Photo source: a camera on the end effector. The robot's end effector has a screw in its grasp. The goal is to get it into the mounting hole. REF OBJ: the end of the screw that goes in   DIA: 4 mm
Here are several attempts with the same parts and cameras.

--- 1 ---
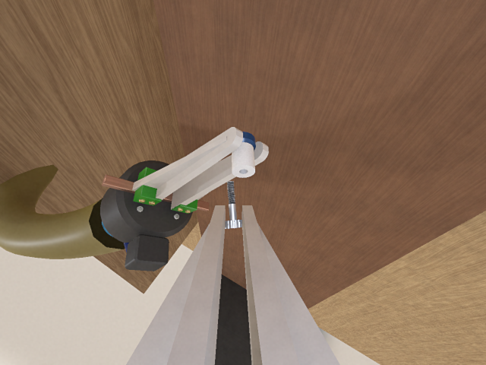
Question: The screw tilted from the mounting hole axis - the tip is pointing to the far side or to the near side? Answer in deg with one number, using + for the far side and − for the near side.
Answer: -20

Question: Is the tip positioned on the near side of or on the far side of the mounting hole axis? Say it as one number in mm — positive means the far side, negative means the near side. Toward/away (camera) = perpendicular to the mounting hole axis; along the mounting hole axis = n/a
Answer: 0.3

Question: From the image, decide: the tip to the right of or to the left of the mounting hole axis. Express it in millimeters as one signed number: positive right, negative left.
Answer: -7.5
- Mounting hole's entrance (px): (243, 171)

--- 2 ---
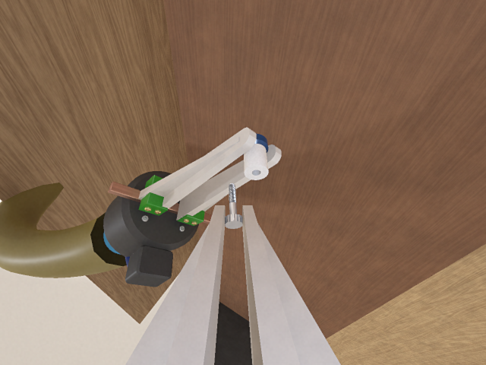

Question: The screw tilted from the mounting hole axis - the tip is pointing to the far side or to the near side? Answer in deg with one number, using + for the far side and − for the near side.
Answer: -1

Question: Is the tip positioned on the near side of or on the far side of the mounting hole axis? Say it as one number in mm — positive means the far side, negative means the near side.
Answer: 10.5

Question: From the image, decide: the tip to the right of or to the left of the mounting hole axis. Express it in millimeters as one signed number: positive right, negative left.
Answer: -13.8
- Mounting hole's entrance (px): (256, 172)

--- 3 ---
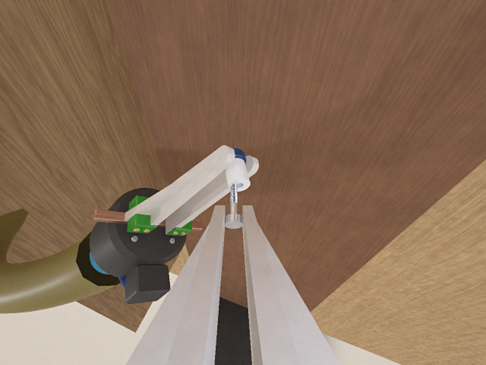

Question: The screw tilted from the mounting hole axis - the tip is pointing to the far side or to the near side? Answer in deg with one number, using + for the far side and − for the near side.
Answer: 4

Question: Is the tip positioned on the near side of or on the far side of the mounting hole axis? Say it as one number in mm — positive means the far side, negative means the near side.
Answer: -2.3

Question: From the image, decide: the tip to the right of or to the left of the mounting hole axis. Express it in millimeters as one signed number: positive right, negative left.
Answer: -3.2
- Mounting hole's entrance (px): (239, 185)

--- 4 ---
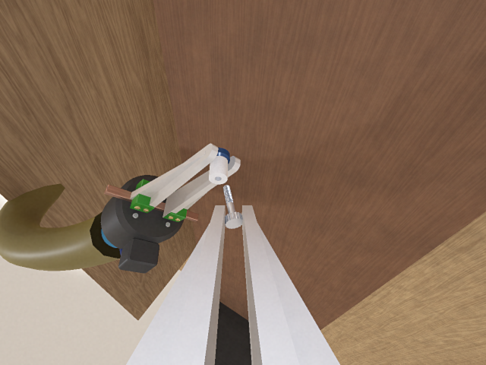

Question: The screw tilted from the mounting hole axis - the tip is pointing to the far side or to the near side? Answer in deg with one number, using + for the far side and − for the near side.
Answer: 6

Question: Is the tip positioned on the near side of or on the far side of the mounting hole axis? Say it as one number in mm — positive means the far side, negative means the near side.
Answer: -17.9

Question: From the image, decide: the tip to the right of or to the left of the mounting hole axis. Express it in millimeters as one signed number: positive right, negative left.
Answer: 5.4
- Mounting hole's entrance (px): (218, 178)

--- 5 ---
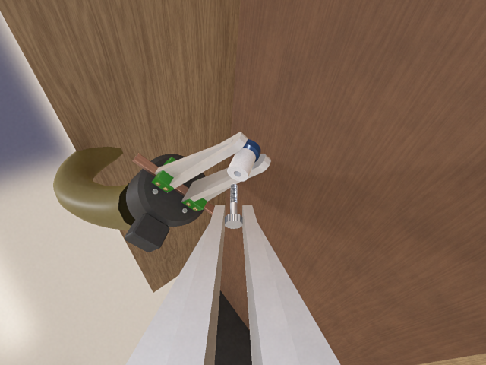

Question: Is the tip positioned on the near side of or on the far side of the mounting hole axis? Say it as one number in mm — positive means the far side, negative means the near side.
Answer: 2.5

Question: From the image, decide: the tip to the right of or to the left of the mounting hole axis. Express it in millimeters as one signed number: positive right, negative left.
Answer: 0.8
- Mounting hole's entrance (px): (237, 173)
